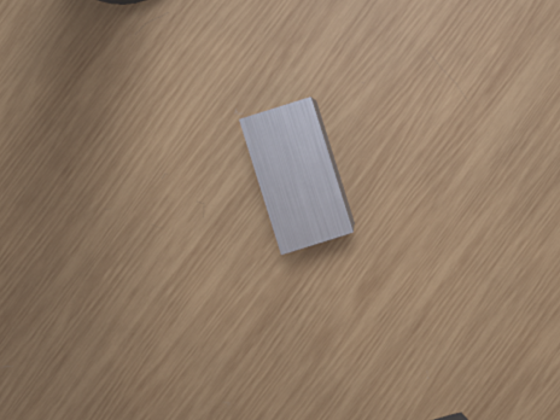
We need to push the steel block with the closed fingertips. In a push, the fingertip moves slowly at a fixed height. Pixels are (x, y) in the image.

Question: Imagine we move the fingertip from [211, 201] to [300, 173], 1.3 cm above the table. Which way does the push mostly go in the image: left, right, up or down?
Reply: right

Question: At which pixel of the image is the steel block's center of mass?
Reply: [299, 173]

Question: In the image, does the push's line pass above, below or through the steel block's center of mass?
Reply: Through it

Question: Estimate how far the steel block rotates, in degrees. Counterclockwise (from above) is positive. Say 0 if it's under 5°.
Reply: 0
